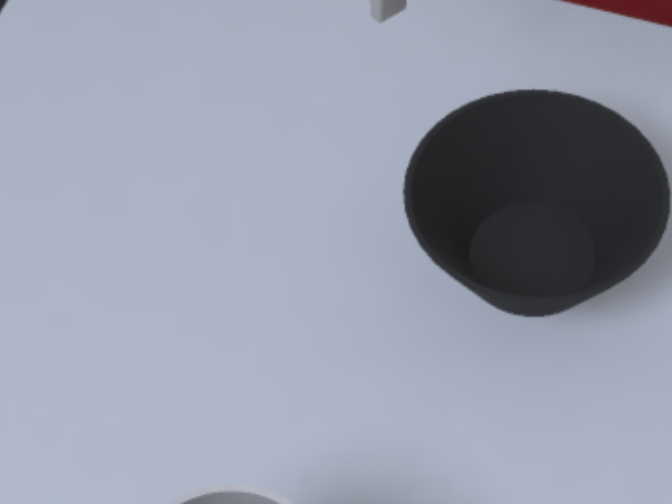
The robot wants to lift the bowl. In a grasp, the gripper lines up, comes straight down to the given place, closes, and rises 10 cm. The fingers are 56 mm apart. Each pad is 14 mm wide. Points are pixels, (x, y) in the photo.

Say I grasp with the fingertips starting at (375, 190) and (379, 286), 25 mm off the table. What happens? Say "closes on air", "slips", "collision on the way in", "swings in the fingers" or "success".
closes on air
